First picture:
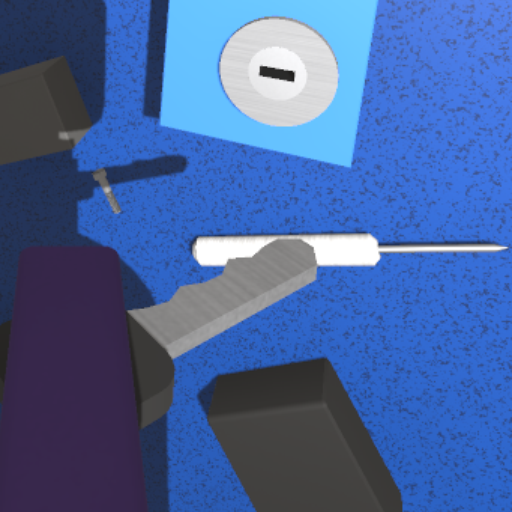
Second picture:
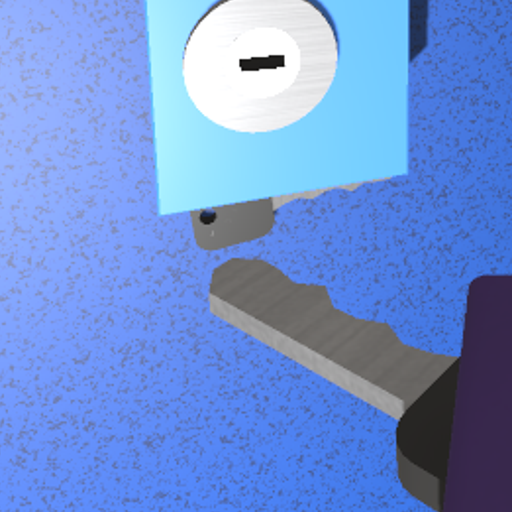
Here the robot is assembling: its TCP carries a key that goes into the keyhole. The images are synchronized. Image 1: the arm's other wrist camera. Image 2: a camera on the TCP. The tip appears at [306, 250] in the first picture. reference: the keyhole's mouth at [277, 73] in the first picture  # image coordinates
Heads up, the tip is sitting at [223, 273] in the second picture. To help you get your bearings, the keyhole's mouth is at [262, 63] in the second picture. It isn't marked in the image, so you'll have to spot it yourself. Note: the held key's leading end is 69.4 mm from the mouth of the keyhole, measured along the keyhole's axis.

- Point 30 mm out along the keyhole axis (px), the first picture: [260, 122]
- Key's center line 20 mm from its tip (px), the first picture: [212, 298]
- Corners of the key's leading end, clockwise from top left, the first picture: [300, 238], [313, 247], [312, 262], [298, 253]
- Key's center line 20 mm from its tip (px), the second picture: [345, 338]
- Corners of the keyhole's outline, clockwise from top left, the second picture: [239, 58], [285, 53], [285, 67], [240, 72]
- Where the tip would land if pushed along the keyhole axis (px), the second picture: [195, 66]
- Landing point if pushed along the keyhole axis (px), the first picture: [327, 85]
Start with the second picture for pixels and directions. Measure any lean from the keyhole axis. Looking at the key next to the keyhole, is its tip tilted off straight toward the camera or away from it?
Its tip is tilted off toward the camera.
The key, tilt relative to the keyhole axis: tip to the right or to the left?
Left
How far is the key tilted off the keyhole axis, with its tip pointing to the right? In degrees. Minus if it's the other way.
-33
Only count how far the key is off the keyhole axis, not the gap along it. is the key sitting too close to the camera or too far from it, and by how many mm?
too close to the camera, 3 mm
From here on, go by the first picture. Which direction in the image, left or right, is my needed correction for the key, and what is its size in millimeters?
Left, 12 mm
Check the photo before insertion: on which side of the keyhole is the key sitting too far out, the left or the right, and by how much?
The right, 12 mm
